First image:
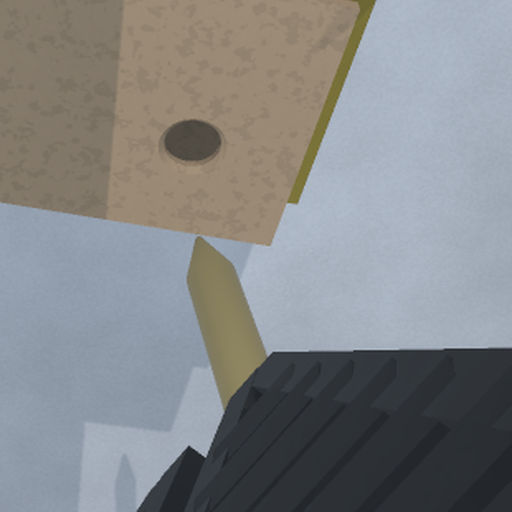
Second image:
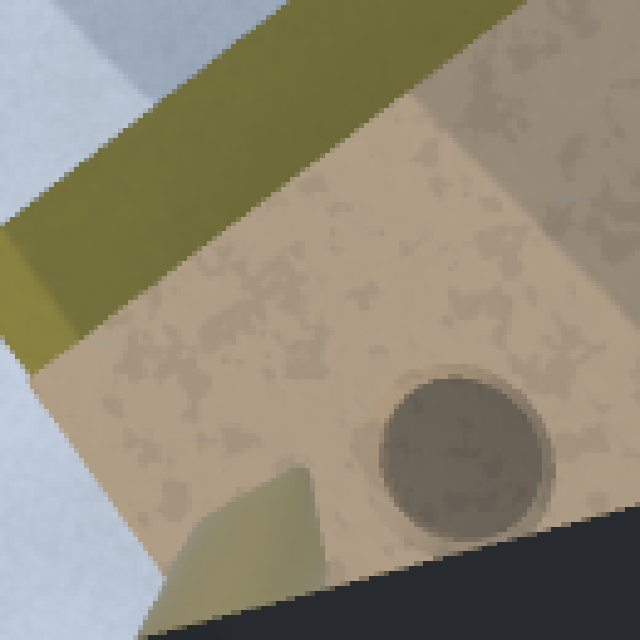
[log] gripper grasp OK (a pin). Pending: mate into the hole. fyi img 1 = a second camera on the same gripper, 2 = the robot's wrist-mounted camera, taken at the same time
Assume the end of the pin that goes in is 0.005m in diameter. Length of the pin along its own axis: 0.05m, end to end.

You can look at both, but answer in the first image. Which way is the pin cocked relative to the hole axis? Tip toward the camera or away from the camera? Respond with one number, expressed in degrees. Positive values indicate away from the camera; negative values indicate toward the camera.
+11
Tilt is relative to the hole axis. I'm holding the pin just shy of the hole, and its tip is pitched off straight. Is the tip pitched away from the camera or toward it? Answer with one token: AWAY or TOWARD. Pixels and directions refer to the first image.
AWAY
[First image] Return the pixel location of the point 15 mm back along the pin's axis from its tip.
[225, 320]
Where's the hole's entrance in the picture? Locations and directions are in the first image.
[192, 147]
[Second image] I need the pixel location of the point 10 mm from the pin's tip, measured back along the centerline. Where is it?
[238, 606]
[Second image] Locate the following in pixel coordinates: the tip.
[300, 474]
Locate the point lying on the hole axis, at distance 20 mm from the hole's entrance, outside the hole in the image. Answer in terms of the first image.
[197, 271]
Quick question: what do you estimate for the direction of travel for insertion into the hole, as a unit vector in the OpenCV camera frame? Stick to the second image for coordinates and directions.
[0.36, -0.06, 0.93]
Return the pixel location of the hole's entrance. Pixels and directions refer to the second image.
[456, 463]
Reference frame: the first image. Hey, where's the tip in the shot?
[198, 239]
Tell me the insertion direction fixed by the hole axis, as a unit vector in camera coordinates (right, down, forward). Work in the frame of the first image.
[-0.09, -0.57, 0.82]
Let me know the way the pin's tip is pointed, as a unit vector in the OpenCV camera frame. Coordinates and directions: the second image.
[0.29, -0.29, 0.91]
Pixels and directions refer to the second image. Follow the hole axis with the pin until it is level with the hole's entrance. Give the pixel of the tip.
[382, 412]
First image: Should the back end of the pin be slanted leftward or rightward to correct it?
It should be slanted leftward.
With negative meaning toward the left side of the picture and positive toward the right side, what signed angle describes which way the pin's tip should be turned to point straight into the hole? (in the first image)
+8°
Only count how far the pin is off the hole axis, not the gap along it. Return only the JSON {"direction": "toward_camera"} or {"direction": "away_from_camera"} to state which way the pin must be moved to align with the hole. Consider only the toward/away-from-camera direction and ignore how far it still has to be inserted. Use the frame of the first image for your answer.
{"direction": "toward_camera"}
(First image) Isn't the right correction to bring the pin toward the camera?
Yes
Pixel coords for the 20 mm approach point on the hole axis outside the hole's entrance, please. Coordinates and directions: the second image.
[315, 587]
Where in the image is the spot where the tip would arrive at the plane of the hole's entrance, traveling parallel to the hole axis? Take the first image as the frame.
[196, 170]
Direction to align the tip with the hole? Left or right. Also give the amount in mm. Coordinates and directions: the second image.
Right, 2.9 mm
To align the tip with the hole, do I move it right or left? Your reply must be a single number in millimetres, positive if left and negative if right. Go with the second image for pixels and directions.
-2.9
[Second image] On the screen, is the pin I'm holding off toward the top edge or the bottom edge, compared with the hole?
top
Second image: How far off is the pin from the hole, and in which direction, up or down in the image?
1.8 mm up
